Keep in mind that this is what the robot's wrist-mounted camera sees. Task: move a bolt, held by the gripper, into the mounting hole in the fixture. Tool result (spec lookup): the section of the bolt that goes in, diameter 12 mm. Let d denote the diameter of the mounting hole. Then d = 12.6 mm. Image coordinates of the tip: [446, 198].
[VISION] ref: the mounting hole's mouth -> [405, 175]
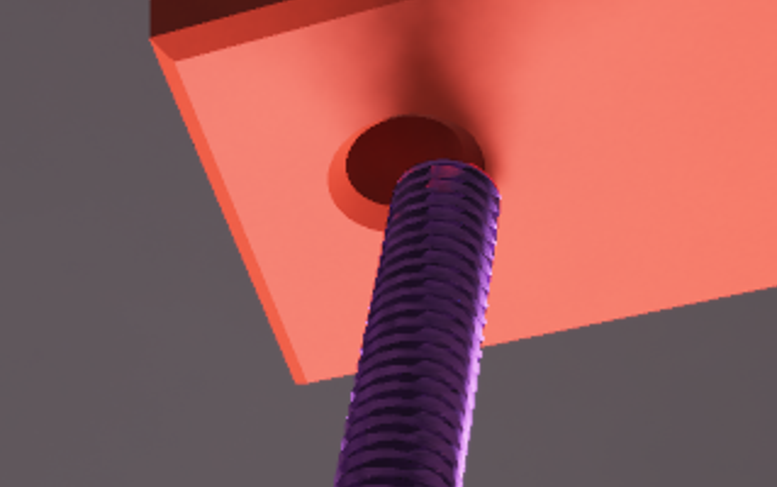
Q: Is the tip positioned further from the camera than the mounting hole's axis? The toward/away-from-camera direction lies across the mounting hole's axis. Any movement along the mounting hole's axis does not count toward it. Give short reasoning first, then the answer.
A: Tip at [446, 198], mounting hole at [405, 175]
Gap along the axis ≈ 1.2 mm
Pushed straight in, it lands at [445, 190]
Its miss has a component of 20.3 px further from the camera
Scale that way ≈ 7.03 px/mm
Offset = 20.3 / 7.03 = 2.9 mm
Final answer: yes

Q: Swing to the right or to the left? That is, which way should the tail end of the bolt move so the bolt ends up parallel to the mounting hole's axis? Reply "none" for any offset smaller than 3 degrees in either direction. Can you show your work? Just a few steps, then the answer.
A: Tip at [446, 198]
30 mm back along its center line: [410, 407]
If it were straight, that would be at [470, 418]
The difference has a component of 58.3 px to the left
At about 10.45 px/mm, that's 58.3 / 10.45 = 5.6 mm
Its tail end leans asin(5.6 / 30) = 11° that way, so its tip points to the right
Final answer: right

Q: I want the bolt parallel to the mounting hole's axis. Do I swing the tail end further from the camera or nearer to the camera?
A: further

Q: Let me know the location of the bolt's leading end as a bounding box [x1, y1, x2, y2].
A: [393, 155, 501, 239]

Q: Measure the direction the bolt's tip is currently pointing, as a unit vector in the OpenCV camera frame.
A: [0.20, -0.82, 0.54]

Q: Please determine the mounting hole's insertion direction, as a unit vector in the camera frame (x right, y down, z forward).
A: [0.00, -0.85, 0.53]

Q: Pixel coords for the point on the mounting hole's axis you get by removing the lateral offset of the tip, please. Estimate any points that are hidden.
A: [406, 183]
